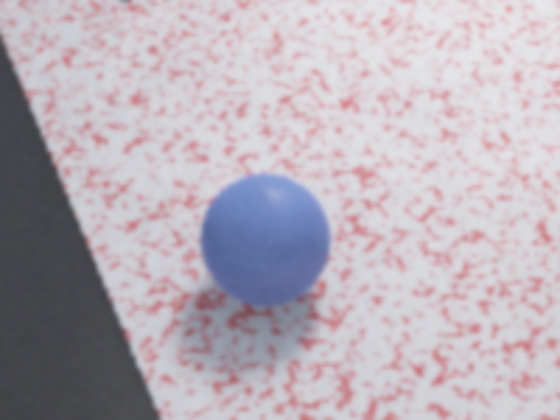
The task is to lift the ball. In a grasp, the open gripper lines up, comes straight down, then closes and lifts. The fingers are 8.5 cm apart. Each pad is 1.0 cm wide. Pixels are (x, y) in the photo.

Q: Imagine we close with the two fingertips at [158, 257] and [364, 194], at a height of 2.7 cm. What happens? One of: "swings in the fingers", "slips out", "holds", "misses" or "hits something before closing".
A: holds
